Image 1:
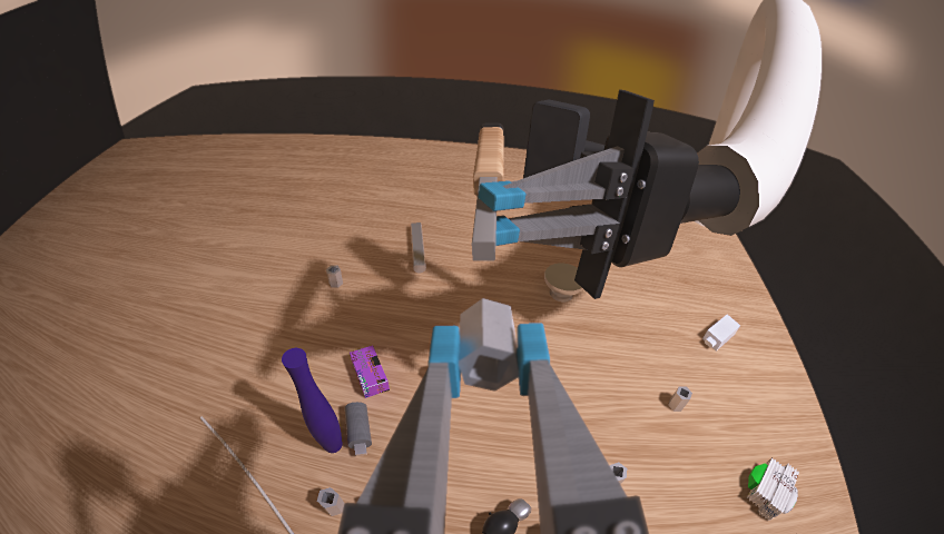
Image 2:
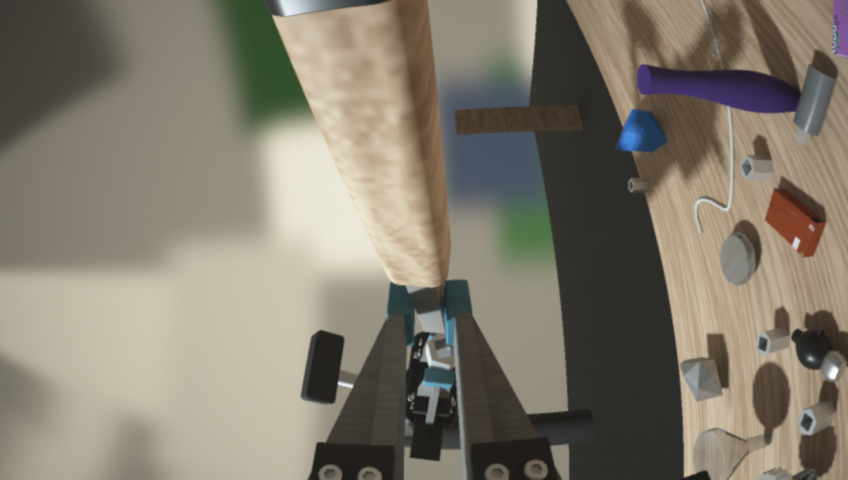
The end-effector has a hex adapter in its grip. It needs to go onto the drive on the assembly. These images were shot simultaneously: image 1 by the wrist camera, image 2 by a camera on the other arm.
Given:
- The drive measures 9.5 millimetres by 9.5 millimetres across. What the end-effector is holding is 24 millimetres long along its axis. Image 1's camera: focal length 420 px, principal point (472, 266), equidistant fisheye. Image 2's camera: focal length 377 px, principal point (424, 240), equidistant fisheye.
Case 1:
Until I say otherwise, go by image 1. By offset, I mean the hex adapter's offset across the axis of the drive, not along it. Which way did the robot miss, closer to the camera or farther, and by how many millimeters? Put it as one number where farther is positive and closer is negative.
+2 mm

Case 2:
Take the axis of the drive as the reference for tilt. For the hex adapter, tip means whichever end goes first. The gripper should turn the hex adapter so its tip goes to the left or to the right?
So the tip goes to the right.

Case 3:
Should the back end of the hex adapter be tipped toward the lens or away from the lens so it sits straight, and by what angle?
Away from the lens, 7°

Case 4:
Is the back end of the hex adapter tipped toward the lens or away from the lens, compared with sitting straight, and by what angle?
Toward the lens, 7°

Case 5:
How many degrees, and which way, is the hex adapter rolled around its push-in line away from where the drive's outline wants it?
21° clockwise.

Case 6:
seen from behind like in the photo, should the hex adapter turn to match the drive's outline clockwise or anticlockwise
anticlockwise

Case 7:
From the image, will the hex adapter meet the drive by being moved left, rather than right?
Yes

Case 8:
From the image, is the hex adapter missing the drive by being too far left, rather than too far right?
No

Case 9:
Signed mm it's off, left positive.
-3 mm
